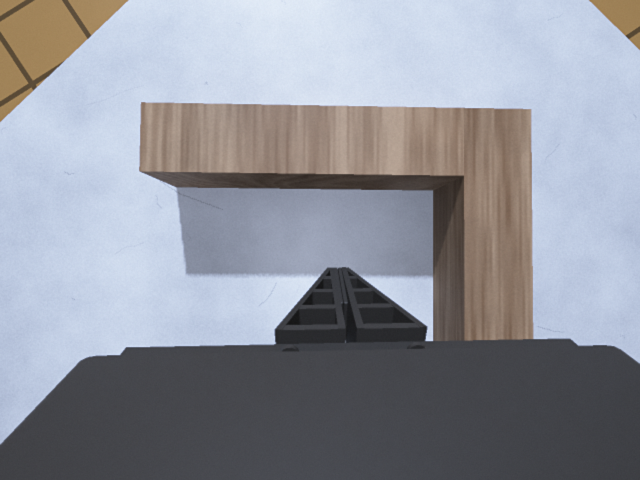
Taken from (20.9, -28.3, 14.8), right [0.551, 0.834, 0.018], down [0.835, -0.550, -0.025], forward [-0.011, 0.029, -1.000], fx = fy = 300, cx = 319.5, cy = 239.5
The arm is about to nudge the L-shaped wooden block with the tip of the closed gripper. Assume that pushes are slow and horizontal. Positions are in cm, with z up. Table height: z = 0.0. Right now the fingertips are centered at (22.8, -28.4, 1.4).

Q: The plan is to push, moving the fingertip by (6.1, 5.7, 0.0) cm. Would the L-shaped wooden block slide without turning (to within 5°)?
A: No.
